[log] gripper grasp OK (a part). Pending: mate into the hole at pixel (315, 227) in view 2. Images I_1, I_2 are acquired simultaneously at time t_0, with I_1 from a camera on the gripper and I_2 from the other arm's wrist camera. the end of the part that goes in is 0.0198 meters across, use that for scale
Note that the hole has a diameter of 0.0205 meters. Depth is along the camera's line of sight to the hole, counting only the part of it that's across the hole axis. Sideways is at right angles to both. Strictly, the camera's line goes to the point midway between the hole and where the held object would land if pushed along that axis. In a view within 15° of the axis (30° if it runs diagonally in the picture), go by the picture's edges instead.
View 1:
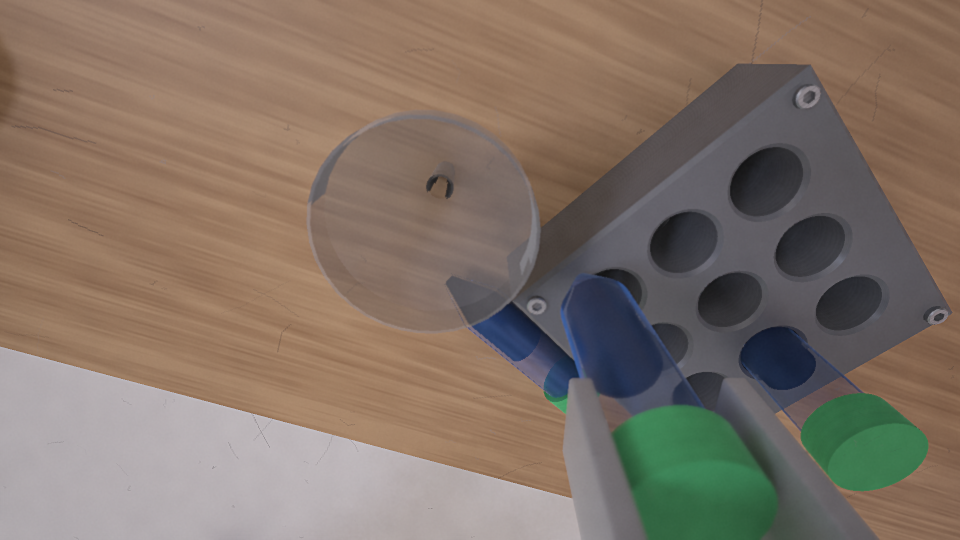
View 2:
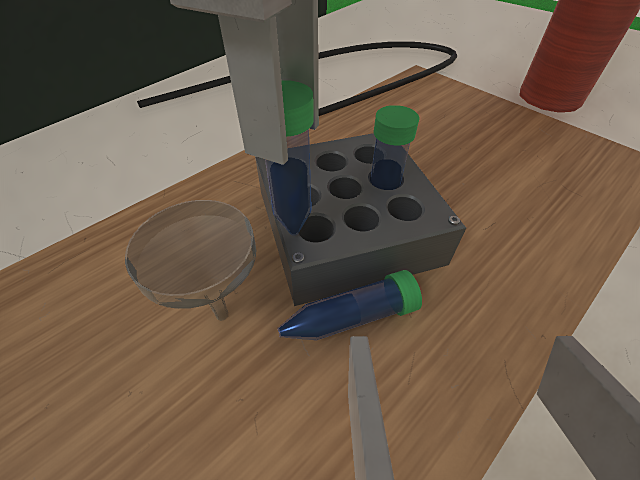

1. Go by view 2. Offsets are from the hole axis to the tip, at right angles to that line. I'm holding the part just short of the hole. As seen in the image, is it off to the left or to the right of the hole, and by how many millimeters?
To the left, 12.1 mm
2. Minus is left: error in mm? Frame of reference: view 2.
-12.1 mm
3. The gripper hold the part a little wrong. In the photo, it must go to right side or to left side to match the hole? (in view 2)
Right side
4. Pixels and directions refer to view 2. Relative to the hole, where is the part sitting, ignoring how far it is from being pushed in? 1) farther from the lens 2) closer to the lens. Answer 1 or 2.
2
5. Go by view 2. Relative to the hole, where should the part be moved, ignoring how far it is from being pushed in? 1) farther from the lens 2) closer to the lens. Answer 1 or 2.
1
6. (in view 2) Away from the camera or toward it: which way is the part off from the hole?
toward
